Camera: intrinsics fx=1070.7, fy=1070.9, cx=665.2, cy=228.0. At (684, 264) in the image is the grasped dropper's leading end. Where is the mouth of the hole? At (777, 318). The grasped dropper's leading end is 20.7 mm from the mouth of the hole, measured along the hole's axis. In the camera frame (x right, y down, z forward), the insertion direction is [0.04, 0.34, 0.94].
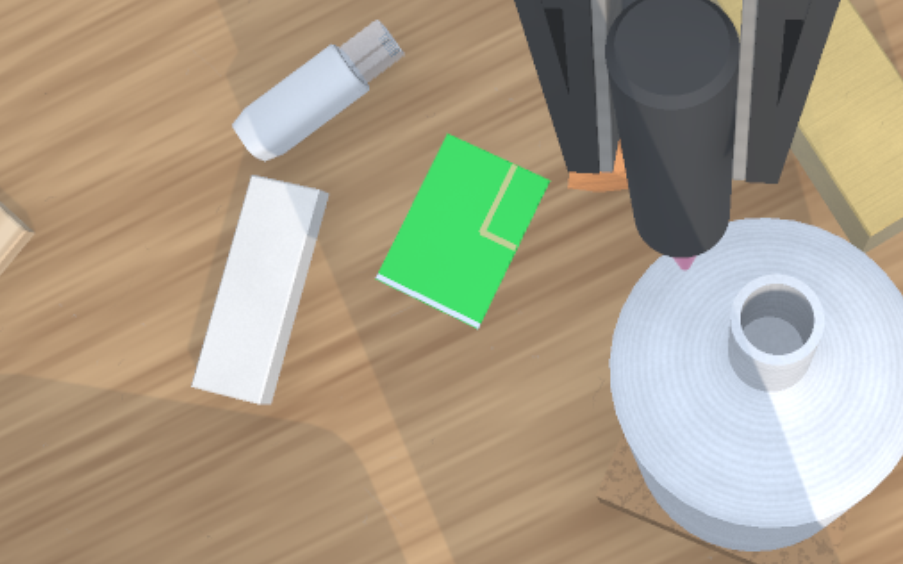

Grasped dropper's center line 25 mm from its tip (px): (681, 208)
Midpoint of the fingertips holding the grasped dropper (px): (676, 142)
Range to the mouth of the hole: 19.0 cm
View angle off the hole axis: 16 deg
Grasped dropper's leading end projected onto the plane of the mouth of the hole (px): (687, 300)

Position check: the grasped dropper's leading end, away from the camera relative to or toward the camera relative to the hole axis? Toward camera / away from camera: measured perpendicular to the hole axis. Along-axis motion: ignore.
Away

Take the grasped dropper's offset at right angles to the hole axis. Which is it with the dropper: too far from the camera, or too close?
Too far from the camera, 1.8 mm.

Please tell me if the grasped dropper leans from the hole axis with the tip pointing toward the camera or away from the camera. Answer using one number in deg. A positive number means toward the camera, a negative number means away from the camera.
0
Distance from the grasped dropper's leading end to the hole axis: 16.2 mm
